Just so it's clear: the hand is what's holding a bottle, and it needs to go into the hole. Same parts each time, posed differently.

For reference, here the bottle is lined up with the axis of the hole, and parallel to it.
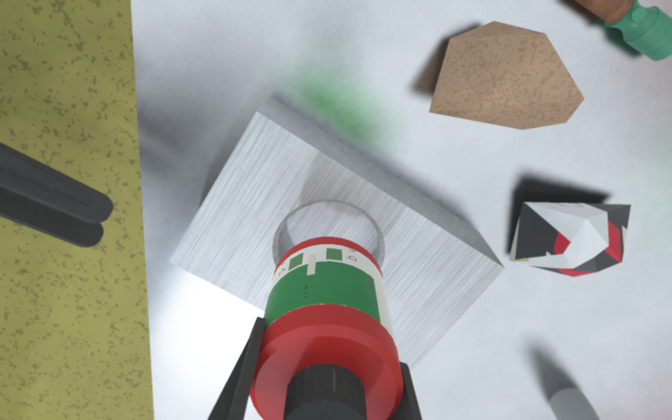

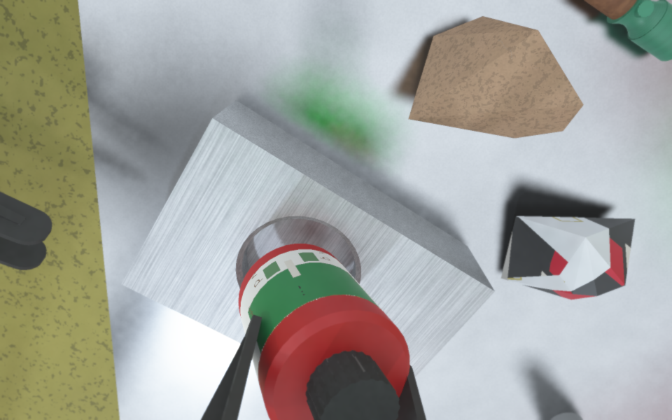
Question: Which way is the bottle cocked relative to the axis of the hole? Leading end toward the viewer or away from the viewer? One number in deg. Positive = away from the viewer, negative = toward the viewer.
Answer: 9
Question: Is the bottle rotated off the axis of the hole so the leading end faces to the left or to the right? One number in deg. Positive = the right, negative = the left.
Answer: -18
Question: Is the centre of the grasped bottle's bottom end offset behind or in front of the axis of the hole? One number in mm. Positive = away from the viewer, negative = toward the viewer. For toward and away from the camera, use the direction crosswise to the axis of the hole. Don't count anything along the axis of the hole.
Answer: 4.2
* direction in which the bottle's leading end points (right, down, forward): [-0.33, -0.27, 0.91]
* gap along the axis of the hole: 7.6 mm

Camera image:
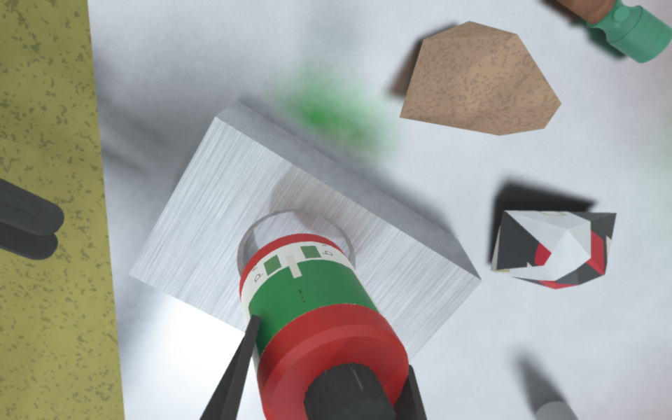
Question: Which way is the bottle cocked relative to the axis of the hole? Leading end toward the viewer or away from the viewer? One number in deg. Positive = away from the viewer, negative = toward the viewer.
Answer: 0
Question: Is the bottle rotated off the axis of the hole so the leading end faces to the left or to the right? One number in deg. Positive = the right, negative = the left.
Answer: -18
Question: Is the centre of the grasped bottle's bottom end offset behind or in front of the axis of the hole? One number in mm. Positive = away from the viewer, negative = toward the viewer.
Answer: -2.6
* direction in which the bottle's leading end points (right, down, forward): [-0.30, -0.41, 0.86]
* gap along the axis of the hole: 17.0 mm

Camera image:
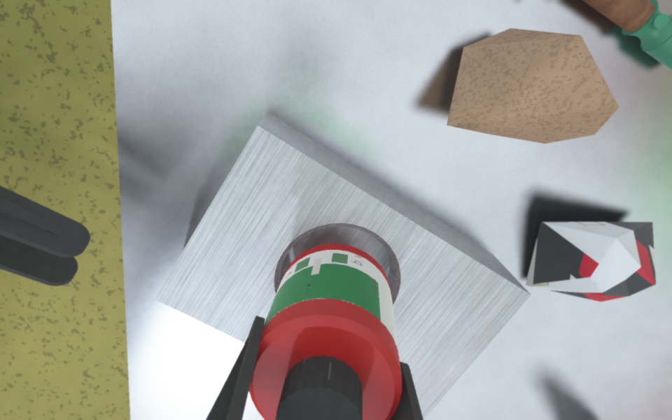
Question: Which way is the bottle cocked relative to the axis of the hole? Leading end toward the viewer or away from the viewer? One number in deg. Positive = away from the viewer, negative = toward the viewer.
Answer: 3
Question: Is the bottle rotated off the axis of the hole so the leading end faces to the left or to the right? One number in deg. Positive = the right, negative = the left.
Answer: 7
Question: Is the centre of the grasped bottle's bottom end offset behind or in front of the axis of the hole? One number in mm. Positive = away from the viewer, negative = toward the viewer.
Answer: 2.8
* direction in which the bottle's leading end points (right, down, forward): [0.06, -0.28, 0.96]
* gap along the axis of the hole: 2.5 mm

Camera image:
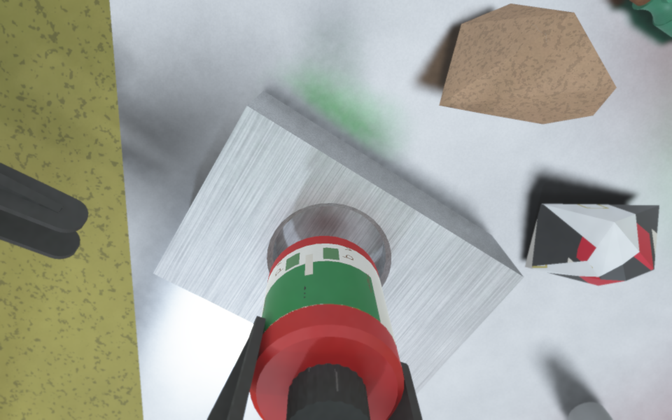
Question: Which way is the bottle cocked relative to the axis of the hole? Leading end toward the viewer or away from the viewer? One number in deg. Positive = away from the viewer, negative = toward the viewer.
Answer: 0
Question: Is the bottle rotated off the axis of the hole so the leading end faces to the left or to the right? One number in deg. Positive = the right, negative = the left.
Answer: -2
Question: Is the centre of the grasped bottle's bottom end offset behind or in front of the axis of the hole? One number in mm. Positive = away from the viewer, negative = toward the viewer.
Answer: 4.7
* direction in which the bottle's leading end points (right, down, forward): [-0.04, -0.39, 0.92]
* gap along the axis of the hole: 8.3 mm

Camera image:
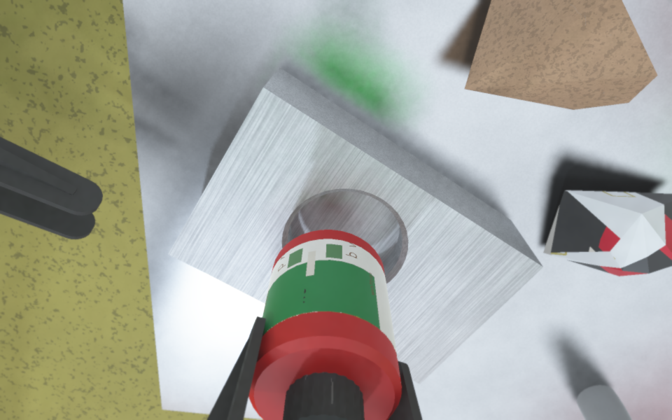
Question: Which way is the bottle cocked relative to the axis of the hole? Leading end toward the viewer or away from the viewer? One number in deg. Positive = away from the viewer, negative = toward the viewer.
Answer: -2
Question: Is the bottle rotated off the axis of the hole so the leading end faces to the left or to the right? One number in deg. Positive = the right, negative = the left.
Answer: -1
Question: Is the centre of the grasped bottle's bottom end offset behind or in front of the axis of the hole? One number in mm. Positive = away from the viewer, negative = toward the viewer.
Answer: 6.7
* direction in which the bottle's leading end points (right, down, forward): [0.01, -0.48, 0.88]
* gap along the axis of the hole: 9.2 mm

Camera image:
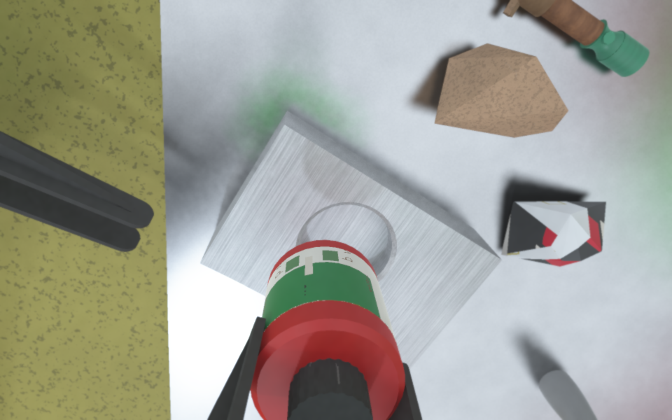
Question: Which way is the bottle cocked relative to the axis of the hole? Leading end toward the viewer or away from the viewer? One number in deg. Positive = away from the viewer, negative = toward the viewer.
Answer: 2
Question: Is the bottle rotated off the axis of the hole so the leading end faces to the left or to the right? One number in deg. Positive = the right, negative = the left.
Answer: 1
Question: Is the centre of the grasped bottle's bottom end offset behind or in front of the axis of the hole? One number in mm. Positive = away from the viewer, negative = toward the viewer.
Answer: -7.6
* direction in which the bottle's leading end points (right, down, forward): [-0.05, -0.33, 0.94]
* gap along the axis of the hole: 43.4 mm

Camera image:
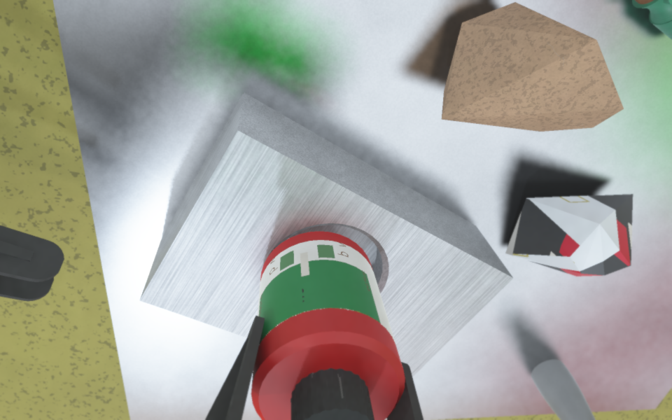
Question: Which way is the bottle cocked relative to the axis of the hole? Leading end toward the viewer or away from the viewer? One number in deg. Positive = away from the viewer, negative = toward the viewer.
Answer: 5
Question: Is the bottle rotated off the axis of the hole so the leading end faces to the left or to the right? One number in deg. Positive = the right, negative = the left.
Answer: 1
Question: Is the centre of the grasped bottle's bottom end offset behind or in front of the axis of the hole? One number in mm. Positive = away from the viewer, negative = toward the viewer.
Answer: -2.4
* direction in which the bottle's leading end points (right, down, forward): [-0.10, -0.45, 0.89]
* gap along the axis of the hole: 2.0 mm
